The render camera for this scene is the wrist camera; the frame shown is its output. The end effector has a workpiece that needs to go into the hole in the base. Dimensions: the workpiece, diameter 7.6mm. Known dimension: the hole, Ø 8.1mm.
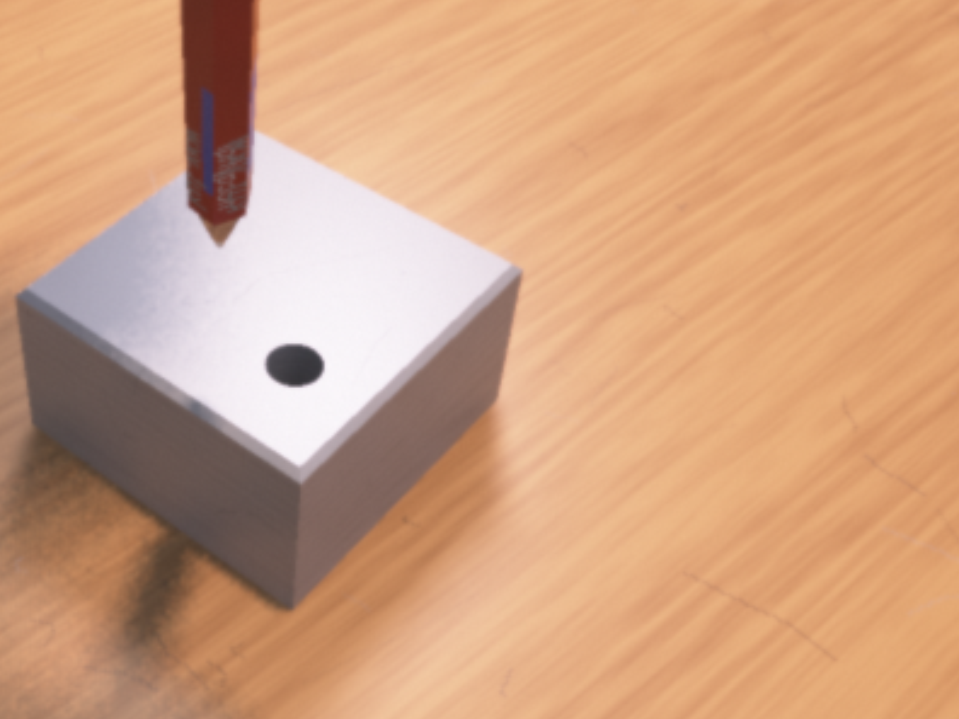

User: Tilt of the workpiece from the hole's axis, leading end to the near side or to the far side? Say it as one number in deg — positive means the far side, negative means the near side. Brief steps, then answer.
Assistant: Leading end at [219, 245]
30 mm back along its center line: [220, 106]
If it were straight, that would be at [220, 33]
The difference has a component of 58.8 px to the near side
At about 5.79 px/mm, that's 58.8 / 5.79 = 10.2 mm
Its rear end leans asin(10.2 / 30) = 20° that way, so its leading end points to the far side
Answer: 20

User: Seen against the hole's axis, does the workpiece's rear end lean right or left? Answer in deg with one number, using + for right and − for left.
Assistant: 1

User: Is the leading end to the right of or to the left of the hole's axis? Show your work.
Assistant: Leading end at [219, 245], hole at [294, 365]
Gap along the axis ≈ 27.6 mm
Pushed straight in, it lands at [219, 400]
Its miss has a component of 74.2 px left
Scale that way ≈ 7.55 px/mm
Offset = 74.2 / 7.55 = 9.8 mm
Answer: Left

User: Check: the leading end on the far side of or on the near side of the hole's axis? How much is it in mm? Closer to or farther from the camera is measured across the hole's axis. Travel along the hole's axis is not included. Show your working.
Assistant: Leading end at [219, 245], hole at [294, 365]
Gap along the axis ≈ 27.6 mm
Pushed straight in, it lands at [219, 400]
Its miss has a component of 38.1 px to the near side
Scale that way ≈ 5.59 px/mm
Offset = 38.1 / 5.59 = 6.8 mm
Answer: Near side, 6.8 mm

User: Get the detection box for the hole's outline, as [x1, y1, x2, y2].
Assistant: [264, 343, 324, 387]

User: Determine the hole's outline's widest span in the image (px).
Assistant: 60 px

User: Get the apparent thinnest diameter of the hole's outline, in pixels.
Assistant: 44 px

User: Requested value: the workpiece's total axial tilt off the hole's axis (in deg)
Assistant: 20 deg
